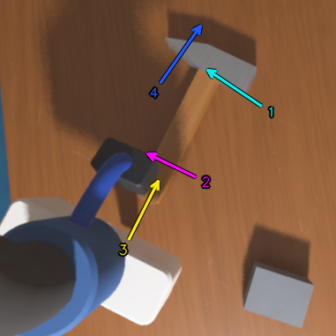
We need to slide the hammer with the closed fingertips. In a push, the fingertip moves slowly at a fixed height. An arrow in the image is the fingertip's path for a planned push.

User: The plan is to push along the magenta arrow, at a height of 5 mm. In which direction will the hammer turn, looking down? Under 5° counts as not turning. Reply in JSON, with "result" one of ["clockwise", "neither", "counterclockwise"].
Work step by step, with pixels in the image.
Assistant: The push goes from (195, 176) to (148, 153).
In the image, it goes mostly left.
The center of mass is at (213, 72).
The push's line passes below the center of mass.
Pushing left, below the center of mass, turns it clockwise.
Answer: {"result": "clockwise"}
